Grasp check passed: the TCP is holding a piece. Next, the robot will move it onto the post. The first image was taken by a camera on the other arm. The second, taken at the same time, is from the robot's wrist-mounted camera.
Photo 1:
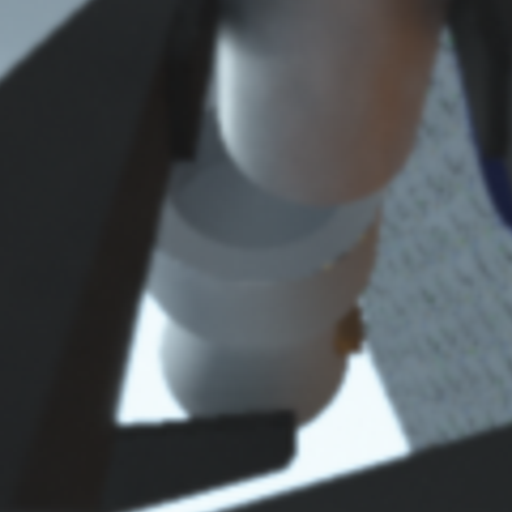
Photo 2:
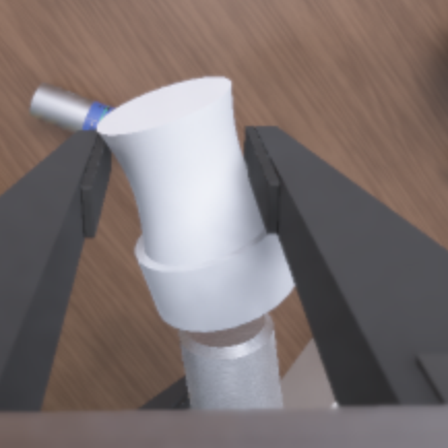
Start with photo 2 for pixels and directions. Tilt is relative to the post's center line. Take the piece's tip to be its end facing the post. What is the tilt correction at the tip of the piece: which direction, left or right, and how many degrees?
Left, 10.2°

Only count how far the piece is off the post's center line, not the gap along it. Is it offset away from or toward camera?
Toward

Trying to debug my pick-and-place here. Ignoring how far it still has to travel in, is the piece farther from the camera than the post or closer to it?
Closer

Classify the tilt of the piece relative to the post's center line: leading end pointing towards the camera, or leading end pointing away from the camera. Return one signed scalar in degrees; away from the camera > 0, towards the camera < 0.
0.3
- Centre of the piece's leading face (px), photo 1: (256, 169)
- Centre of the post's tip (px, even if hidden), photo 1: (319, 121)
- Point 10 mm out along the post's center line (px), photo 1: (315, 157)
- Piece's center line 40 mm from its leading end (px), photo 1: (255, 321)
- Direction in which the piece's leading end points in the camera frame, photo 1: [0.02, -0.73, -0.68]
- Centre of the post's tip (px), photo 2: (224, 321)
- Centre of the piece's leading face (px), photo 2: (226, 283)
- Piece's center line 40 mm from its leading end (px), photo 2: (174, 137)
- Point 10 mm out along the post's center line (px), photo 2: (220, 288)
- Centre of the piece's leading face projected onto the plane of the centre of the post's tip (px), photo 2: (234, 339)
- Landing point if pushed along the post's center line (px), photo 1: (257, 113)
